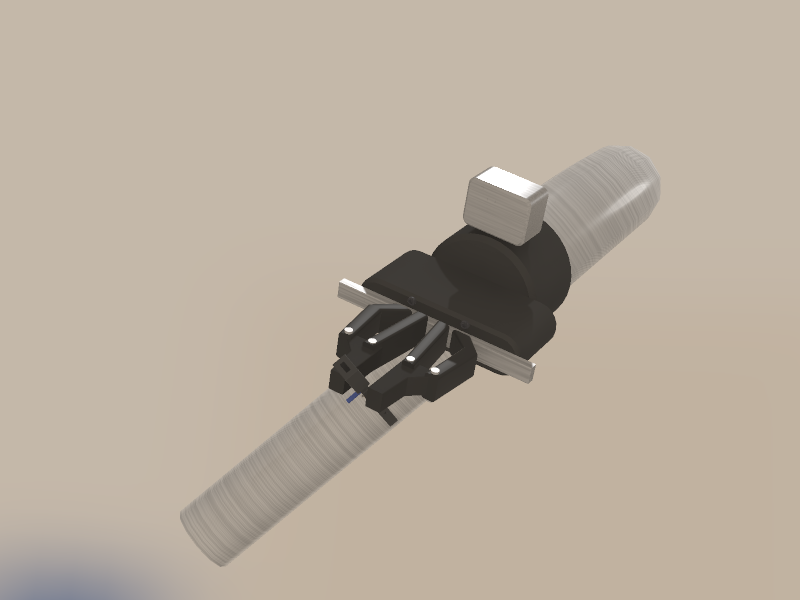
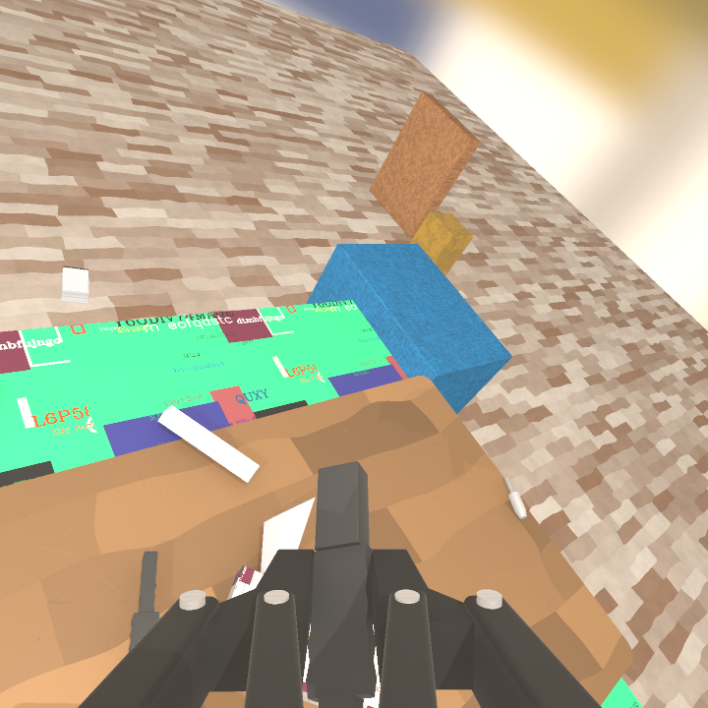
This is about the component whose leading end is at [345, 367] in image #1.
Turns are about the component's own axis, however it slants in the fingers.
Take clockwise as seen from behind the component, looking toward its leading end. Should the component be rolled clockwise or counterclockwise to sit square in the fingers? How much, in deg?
clockwise, 22°
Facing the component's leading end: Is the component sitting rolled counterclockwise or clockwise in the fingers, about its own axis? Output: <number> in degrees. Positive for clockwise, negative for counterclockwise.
22
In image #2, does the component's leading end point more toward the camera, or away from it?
away
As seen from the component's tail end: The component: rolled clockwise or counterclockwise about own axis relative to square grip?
counterclockwise
